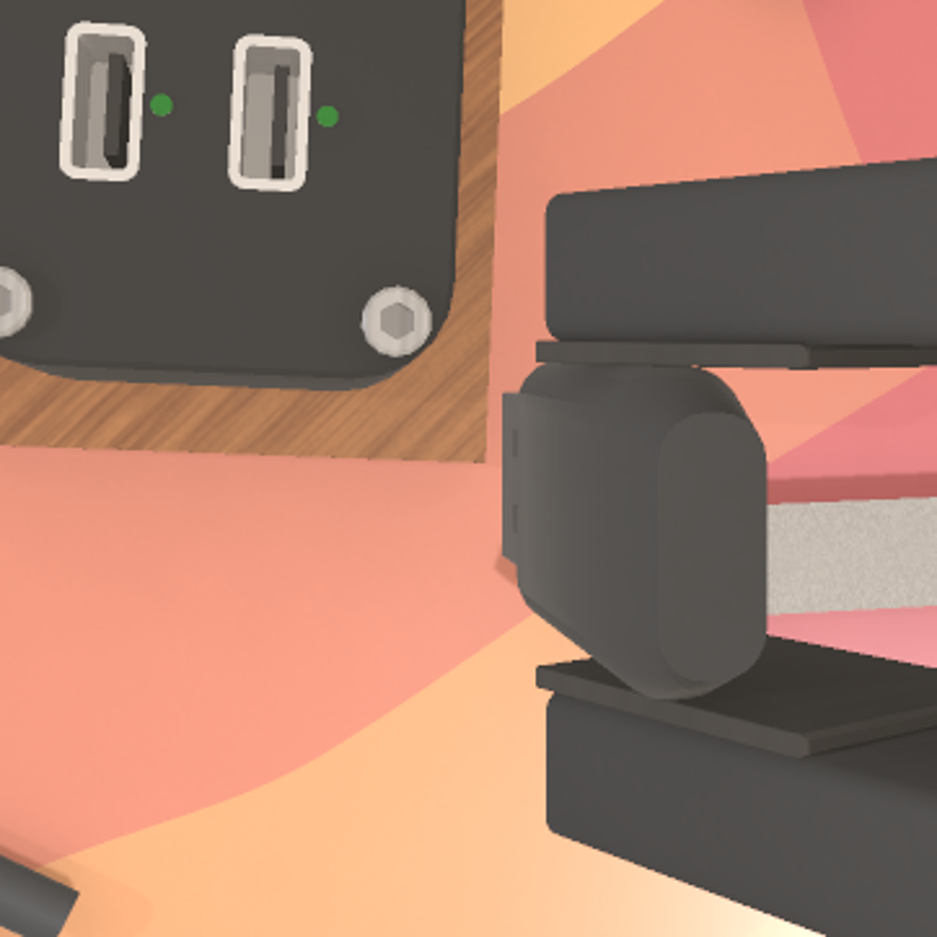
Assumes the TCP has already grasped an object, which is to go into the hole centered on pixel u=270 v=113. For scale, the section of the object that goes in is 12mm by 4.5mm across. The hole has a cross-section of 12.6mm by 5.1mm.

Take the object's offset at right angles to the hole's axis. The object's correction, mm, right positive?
-19.3 mm

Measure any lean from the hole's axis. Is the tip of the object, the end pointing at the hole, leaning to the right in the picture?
No

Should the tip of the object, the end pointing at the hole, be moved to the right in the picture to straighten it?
Yes

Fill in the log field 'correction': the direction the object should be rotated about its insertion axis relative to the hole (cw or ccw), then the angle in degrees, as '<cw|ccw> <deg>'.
cw 3

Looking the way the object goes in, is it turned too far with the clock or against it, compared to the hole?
Against it

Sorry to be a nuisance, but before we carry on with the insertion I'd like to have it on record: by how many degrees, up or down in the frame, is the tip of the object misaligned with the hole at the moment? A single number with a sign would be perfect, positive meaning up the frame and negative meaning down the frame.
+4°

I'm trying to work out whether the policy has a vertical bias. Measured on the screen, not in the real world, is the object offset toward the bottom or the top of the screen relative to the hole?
Bottom

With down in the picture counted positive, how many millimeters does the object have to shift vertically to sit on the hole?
-33.6 mm

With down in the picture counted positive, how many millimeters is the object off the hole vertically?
33.6 mm
